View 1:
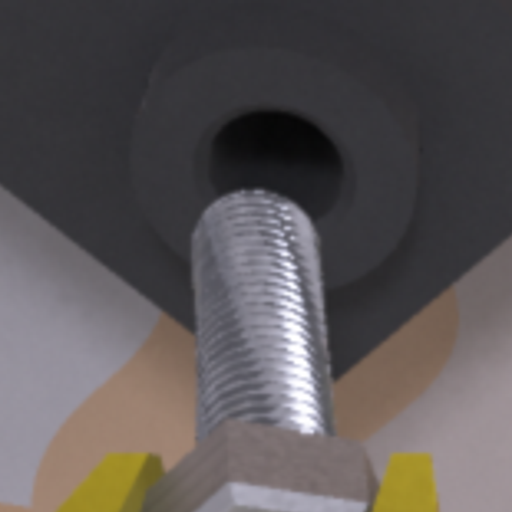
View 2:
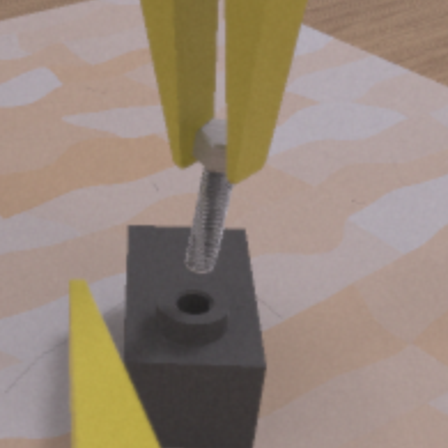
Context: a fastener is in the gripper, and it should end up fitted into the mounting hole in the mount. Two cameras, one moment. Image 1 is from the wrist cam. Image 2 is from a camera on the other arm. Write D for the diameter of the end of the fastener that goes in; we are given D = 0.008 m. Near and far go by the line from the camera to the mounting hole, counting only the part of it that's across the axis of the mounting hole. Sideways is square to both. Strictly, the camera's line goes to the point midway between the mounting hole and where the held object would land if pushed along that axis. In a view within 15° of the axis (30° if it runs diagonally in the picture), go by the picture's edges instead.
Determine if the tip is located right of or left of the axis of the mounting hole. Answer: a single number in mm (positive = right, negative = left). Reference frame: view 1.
-0.4
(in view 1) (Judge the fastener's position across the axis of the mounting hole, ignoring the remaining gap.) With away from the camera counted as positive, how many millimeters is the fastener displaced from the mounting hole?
-1.1 mm
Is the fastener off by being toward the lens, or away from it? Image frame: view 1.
Toward the lens, 1.1 mm.
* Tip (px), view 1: (256, 240)
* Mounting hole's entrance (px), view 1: (275, 175)
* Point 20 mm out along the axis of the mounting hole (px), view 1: (247, 320)
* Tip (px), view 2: (199, 264)
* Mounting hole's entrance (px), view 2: (193, 301)
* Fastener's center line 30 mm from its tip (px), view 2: (220, 165)
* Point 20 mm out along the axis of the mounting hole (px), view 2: (199, 238)
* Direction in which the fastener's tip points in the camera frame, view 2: [-0.10, 0.71, 0.70]
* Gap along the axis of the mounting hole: 11.5 mm
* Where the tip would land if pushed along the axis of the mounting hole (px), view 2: (196, 299)
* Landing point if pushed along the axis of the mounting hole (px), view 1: (271, 161)
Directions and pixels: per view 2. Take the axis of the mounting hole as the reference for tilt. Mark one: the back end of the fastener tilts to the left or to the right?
right
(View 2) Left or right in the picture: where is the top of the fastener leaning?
Right
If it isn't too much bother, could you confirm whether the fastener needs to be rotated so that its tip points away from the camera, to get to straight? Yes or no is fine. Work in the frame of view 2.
No
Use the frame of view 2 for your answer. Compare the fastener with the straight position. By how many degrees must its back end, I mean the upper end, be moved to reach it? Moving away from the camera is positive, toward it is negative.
+4°
